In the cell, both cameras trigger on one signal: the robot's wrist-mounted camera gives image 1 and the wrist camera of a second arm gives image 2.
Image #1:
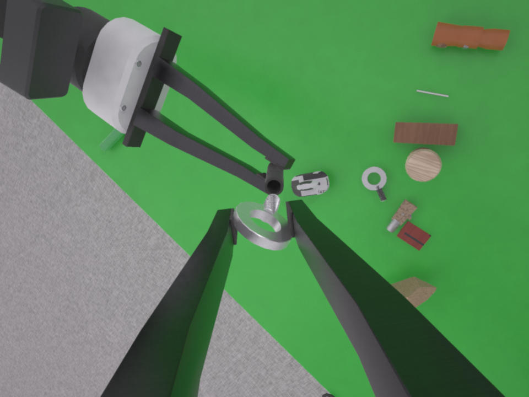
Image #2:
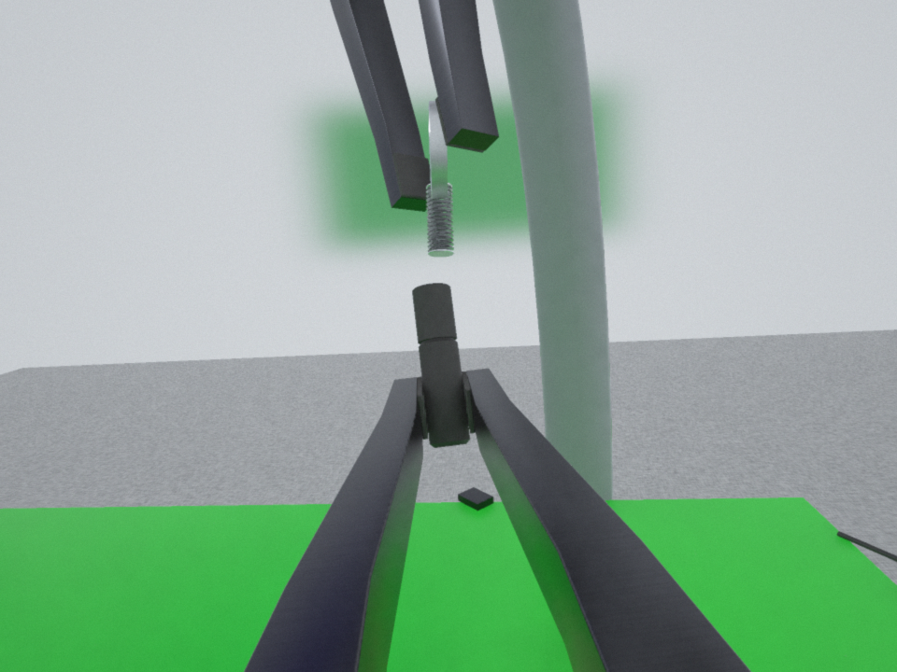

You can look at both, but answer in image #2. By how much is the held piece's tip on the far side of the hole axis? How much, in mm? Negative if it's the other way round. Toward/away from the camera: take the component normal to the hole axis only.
2.0
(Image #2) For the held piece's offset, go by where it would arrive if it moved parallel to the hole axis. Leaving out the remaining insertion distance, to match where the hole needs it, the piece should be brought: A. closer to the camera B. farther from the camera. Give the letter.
A
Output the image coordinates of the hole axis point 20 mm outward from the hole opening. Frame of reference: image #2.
x=423, y=222
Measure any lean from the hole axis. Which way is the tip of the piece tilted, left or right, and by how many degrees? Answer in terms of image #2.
Left, 6 degrees
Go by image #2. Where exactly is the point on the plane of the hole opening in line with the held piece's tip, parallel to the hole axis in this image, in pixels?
x=445, y=288
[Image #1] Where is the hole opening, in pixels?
x=273, y=186
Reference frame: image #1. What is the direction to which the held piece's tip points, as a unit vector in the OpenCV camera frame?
[0.17, -0.37, 0.91]
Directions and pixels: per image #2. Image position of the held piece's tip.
x=441, y=254
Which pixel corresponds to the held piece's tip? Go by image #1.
x=273, y=200
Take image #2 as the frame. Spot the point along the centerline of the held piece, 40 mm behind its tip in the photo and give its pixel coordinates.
x=437, y=122
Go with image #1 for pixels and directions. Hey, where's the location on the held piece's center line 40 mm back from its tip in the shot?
x=259, y=234
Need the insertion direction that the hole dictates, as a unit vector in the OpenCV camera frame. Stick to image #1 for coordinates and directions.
[0.05, -0.33, 0.94]
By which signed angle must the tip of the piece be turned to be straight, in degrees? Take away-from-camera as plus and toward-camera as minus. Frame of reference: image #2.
-5°
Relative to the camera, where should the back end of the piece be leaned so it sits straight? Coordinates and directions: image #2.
Away from the camera
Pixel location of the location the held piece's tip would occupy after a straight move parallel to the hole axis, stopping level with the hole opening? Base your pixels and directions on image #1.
x=273, y=194
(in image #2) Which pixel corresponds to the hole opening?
x=431, y=288
